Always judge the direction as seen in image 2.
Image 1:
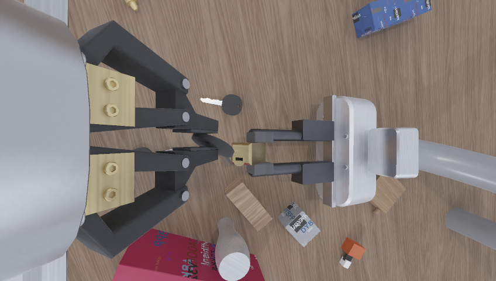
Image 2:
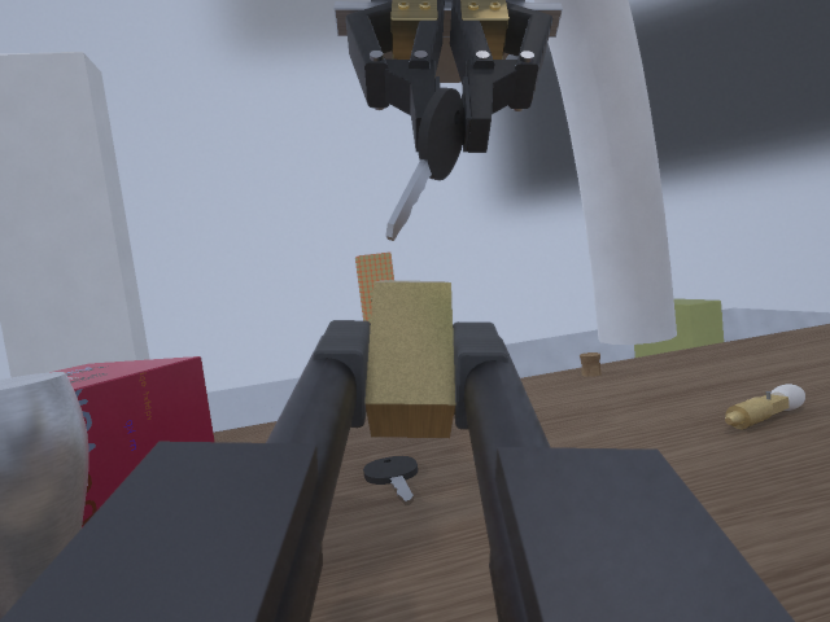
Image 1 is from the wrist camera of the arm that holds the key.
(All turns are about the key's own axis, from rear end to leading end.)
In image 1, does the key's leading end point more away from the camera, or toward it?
away
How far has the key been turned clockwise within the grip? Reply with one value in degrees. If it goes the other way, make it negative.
-17
